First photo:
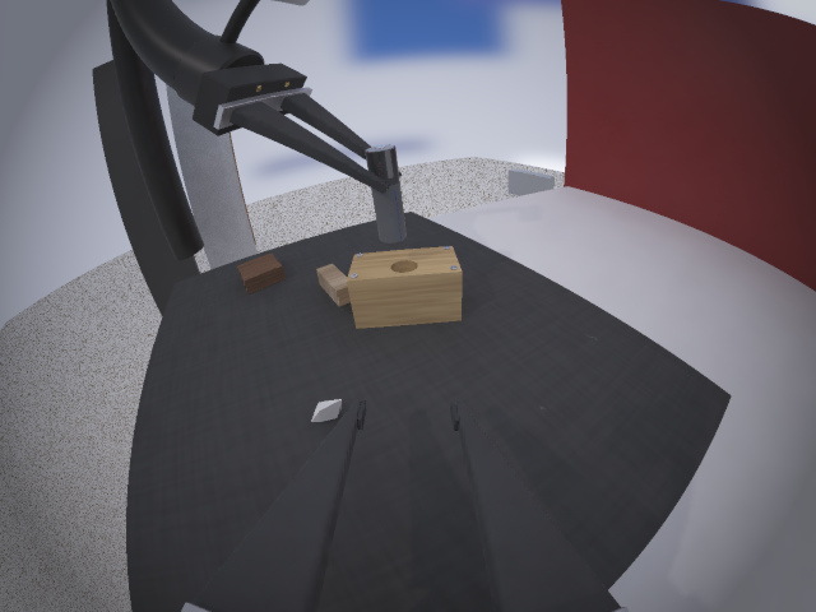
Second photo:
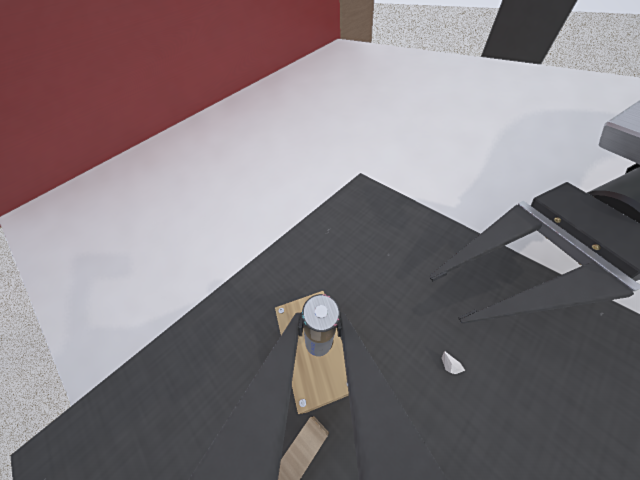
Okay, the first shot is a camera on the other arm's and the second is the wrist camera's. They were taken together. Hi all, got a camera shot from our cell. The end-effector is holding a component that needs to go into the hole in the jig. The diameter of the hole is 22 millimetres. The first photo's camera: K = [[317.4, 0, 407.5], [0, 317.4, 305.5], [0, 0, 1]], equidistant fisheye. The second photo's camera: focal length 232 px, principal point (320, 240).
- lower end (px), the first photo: (393, 237)
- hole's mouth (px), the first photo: (404, 266)
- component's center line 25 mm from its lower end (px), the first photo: (388, 207)
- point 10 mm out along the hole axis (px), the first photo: (403, 254)
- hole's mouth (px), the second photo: (321, 339)
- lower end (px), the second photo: (318, 341)
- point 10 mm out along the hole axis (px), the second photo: (320, 337)
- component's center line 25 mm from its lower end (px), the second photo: (319, 333)
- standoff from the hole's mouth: 24.8 mm
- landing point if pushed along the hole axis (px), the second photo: (321, 348)
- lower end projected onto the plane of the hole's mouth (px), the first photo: (396, 265)

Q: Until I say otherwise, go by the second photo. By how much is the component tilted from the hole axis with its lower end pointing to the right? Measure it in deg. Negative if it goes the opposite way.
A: -7

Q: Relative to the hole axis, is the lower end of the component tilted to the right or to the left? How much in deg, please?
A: left, 7°

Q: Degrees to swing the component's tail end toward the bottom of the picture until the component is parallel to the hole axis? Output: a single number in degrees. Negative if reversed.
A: 0

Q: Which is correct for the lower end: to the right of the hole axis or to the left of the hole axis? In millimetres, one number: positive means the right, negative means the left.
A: 0.0

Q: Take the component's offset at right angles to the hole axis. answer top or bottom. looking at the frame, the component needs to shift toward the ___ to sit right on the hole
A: top

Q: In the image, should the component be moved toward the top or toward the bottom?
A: Top

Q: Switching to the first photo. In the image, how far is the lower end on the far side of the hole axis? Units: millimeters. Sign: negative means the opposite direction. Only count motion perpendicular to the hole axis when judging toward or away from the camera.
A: 2.4

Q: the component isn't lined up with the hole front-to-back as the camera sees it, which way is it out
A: back, away from the camera

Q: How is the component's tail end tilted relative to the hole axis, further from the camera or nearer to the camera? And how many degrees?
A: nearer, 7°
